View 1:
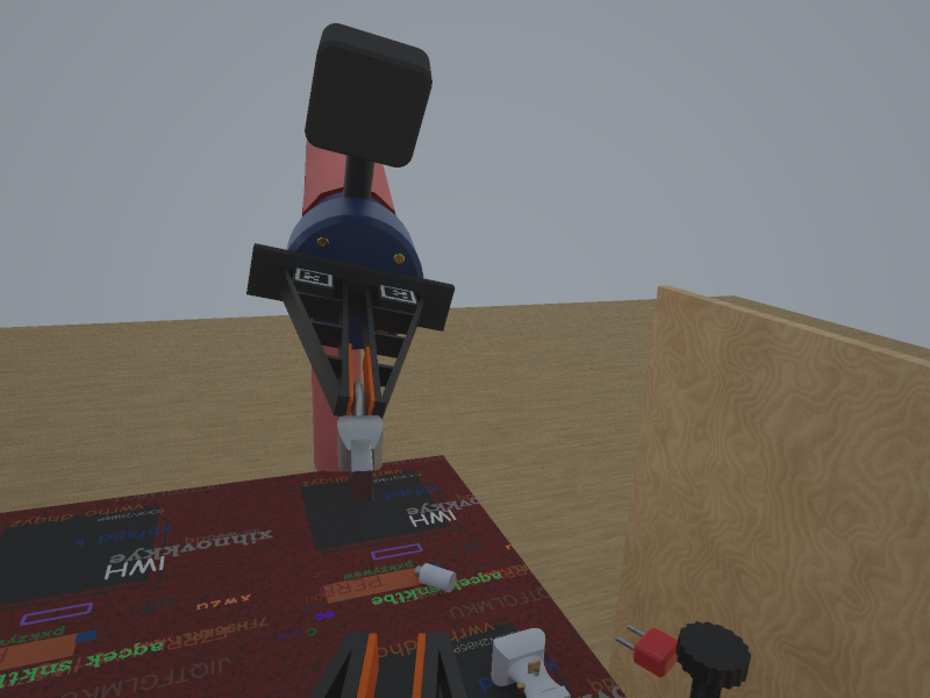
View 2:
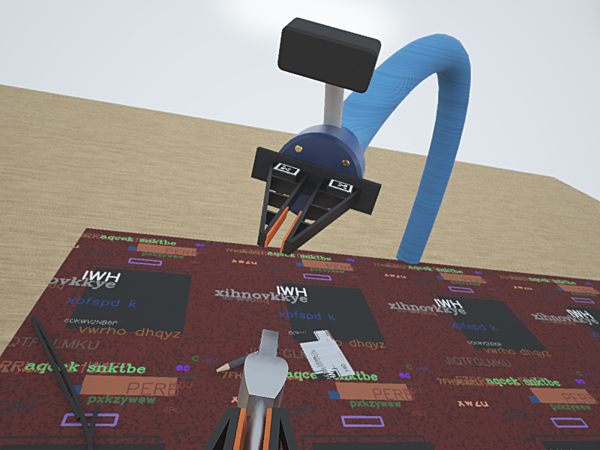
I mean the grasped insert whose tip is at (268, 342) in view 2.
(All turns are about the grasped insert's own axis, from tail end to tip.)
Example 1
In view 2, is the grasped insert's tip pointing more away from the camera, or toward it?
Away
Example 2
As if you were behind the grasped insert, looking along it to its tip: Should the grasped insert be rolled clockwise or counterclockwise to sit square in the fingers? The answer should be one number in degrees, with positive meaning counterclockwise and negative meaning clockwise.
12
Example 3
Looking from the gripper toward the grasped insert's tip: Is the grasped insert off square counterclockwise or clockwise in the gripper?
Clockwise
